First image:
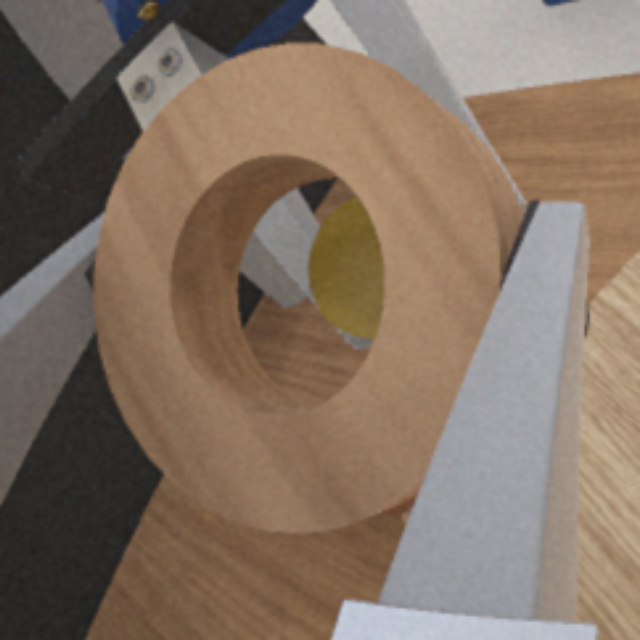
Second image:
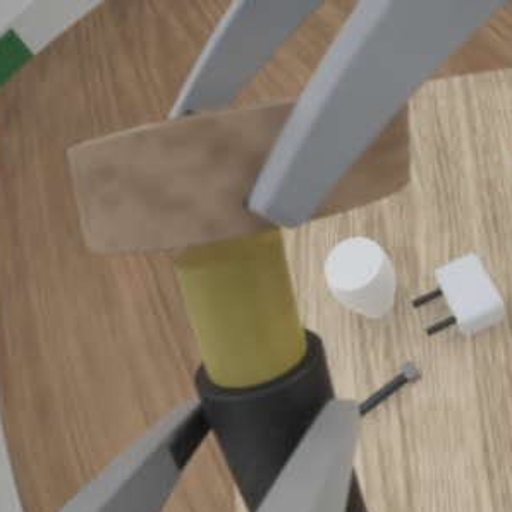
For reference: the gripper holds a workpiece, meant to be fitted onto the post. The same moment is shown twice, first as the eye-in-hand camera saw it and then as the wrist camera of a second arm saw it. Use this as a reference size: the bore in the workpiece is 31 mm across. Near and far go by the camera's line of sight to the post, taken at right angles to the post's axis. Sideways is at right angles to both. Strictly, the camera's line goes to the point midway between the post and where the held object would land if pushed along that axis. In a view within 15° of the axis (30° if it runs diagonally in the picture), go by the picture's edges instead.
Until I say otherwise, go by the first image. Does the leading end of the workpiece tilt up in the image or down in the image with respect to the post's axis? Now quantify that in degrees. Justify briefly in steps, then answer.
Leading end at (330,291)
10 mm back along its center line: (294,287)
If it were straight, that would be at (294,283)
The difference has a component of 4.4 px down in the image
At about 8.03 px/mm, that's 4.4 / 8.03 = 0.5 mm
Its tail end leans asin(0.5 / 10) = 3° that way, so its leading end points up in the image
Answer: Up, 3°
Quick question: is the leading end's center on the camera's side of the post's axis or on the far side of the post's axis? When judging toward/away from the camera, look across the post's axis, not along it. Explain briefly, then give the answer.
The first image: leading end at (330,291), post at (370,265)
The second image: leading end at (246,197), post at (227,244)
Let g be the gap along the axis, d the offset away from the first image's camera, and s the offset downward in the first image
s ≈ 5.1 mm
In the first image it looks 4.3 mm out along the axis: 0.44 g + 0.9 d - 0.04 s = 4.3
In the second image it looks 7.2 mm out along the axis: 0.97 g - 0.26 d + 0.02 s = 7.2
Solving: g = 7.7 mm, d = 1.3 mm
Answer: Far side
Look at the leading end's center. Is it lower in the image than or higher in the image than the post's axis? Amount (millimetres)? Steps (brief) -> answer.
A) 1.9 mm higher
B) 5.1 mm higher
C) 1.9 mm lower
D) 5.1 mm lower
Leading end at (330,291), post at (370,265)
Gap along the axis ≈ 7.7 mm
Pushed straight on, it lands at (354,297)
Its miss has a component of 35.7 px down in the image
Scale that way ≈ 6.99 px/mm
Offset = 35.7 / 6.99 = 5.1 mm
Answer: D
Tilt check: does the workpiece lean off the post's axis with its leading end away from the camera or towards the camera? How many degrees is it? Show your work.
If it were straight, the workpiece would be seen about 28° from end-on
It's seen about 27° from end-on
Its tail end leans 28 - 27 = 1° towards the camera, so its leading end points away from the camera
Answer: Away, 1°
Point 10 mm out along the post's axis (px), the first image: (339,254)
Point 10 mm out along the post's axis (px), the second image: (216,192)
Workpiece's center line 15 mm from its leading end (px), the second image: (237,113)
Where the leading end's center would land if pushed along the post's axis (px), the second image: (254,238)
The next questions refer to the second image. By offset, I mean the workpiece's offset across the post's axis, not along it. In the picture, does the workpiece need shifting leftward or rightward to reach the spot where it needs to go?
It needs shifting leftward.
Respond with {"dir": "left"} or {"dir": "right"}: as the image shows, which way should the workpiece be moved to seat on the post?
{"dir": "left"}
